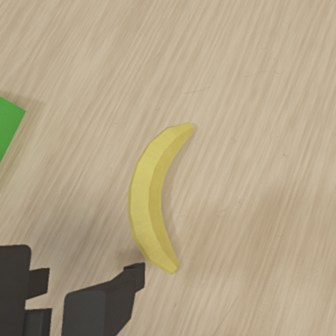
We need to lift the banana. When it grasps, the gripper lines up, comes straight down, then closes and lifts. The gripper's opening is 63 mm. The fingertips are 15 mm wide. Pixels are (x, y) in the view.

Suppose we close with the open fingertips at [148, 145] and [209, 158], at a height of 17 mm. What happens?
A finger hits the banana on the way in.
